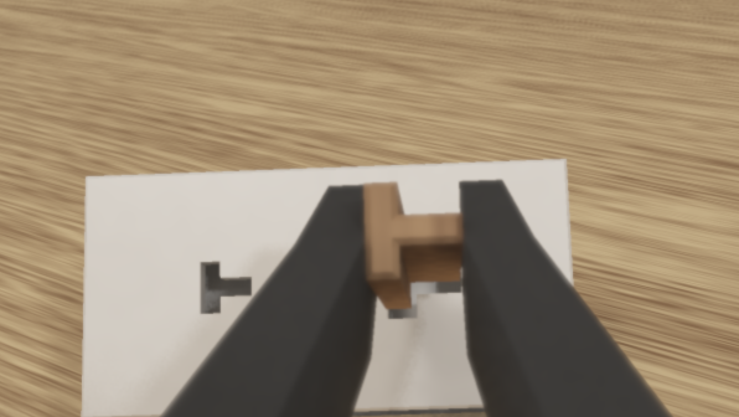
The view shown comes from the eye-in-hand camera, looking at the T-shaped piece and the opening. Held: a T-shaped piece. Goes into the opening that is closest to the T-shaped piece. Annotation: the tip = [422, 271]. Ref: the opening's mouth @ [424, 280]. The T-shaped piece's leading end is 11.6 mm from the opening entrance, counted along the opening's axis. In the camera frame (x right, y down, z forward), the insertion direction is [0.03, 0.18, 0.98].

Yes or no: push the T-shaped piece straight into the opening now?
Yes. It's lined up and straight, so push it straight in.
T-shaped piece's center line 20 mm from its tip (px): [418, 251]
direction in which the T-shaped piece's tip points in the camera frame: [0.03, 0.18, 0.98]
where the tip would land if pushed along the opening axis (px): [424, 280]
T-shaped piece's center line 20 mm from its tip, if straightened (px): [418, 251]
